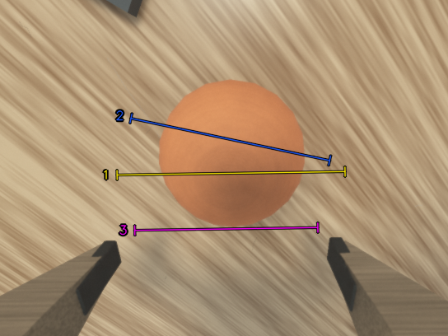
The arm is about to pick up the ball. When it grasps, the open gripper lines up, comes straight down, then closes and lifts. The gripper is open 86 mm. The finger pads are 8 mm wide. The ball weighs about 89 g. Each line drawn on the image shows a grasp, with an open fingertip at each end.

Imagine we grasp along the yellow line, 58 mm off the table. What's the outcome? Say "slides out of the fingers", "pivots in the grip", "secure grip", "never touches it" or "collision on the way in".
slides out of the fingers
